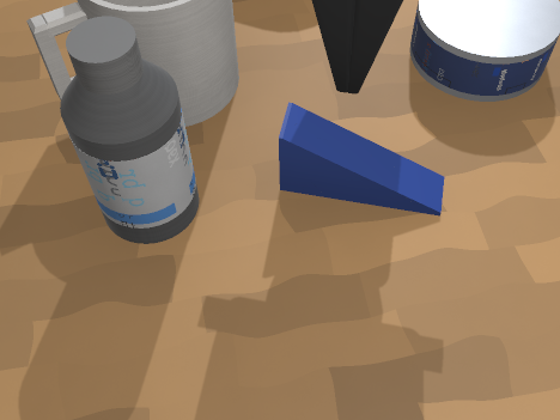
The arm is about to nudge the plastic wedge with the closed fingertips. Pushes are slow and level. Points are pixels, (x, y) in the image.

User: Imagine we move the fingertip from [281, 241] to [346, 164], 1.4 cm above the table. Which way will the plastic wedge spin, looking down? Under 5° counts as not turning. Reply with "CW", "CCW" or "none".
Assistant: none
